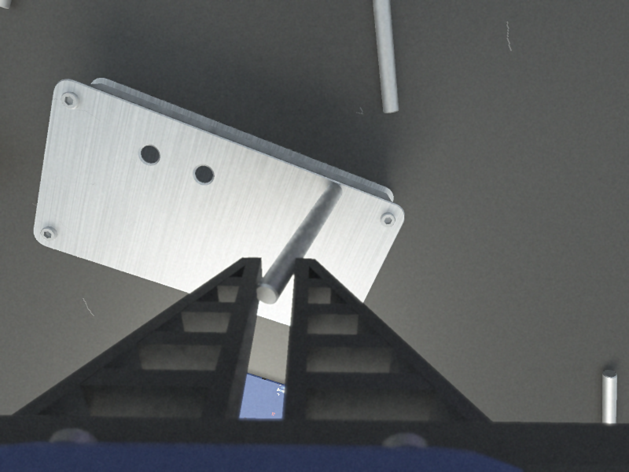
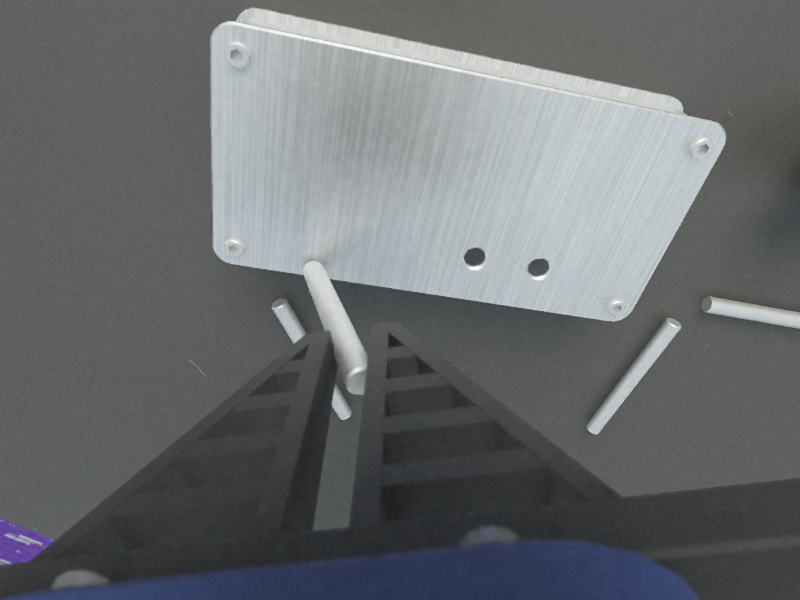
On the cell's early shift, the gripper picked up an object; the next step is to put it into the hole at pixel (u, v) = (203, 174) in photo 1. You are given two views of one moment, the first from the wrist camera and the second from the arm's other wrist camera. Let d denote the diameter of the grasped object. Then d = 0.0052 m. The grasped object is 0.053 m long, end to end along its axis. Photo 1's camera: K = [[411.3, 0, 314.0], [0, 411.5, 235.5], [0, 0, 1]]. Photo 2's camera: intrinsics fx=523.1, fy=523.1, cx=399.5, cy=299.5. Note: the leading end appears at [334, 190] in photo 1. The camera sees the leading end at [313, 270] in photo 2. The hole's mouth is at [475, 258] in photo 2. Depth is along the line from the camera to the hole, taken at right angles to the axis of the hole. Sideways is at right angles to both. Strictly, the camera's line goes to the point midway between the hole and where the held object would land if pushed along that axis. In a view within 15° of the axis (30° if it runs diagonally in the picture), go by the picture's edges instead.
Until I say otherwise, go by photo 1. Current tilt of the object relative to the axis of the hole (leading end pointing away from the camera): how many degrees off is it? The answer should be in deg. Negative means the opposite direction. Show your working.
Leading end at [334, 190]
50 mm back along its center line: [271, 286]
If it were straight, that would be at [347, 260]
The difference has a component of 56.9 px further from the camera
At about 4.55 px/mm, that's 56.9 / 4.55 = 12.5 mm
Its rear end leans asin(12.5 / 50) = 14° that way, so its leading end points nearer to the camera
Answer: -14

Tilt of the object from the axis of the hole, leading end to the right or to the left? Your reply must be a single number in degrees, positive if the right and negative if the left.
13
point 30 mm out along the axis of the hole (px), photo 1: [172, 204]
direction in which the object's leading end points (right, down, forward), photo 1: [0.30, -0.48, 0.82]
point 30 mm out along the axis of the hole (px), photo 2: [495, 335]
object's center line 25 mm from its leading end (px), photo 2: [331, 311]
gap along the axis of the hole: 0.9 mm
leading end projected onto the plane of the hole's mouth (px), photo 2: [313, 268]
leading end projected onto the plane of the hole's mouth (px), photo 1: [334, 190]
